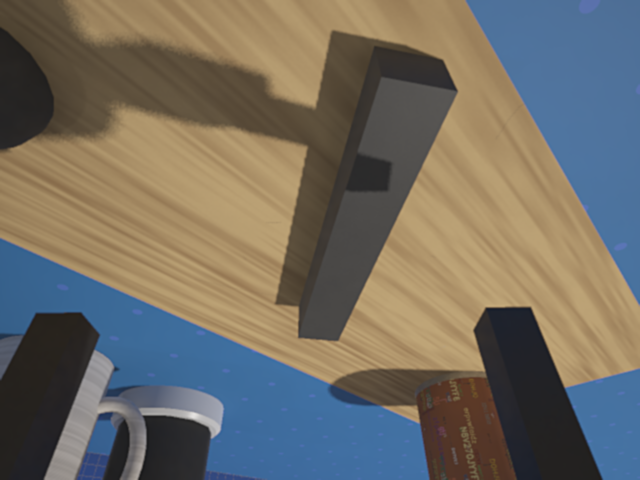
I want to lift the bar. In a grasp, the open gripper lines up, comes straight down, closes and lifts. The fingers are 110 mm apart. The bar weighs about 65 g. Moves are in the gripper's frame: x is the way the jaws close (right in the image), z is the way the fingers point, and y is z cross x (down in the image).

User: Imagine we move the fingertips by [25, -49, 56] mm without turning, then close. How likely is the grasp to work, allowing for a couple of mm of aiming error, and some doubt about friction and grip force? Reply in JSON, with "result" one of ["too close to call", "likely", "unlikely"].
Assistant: {"result": "too close to call"}

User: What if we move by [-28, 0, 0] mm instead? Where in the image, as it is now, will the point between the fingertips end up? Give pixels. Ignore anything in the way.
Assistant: [186, 322]

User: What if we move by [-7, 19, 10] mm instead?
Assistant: [270, 325]
